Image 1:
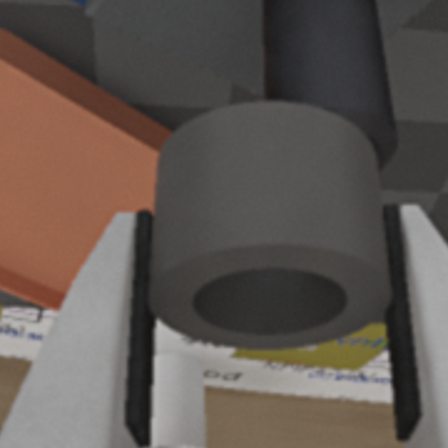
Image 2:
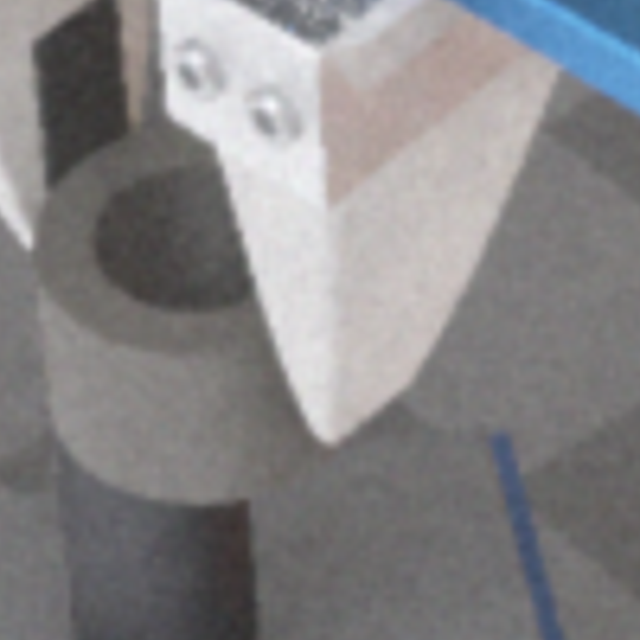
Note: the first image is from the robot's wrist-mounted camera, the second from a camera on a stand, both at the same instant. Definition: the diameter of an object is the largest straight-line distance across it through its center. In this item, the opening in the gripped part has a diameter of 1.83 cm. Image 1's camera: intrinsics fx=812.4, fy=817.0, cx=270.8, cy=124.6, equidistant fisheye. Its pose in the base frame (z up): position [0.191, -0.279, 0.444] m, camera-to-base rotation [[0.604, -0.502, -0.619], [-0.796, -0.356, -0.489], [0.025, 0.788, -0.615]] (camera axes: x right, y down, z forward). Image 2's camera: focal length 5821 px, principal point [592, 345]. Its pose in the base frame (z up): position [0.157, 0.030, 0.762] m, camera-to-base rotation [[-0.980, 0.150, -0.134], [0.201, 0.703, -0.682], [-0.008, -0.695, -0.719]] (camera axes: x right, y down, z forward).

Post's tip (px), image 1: [333, 161]
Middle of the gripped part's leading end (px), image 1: [266, 170]
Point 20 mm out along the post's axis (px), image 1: [344, 298]
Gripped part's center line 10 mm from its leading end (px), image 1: [268, 236]
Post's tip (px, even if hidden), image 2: [140, 351]
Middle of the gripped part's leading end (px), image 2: [208, 388]
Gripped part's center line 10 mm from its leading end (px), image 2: [202, 310]
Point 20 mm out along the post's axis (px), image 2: [126, 194]
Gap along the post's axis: 1 mm
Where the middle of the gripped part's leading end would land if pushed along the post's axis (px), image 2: [209, 398]
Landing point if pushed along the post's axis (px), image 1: [266, 161]
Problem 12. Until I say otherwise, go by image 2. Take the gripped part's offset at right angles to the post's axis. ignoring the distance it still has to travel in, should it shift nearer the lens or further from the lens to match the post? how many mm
further from the lens, 7 mm
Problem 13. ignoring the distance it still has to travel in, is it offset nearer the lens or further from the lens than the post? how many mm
nearer the lens, 7 mm
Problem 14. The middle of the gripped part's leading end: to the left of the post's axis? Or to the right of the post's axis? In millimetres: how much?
6 mm right
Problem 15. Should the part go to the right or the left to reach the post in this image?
The left
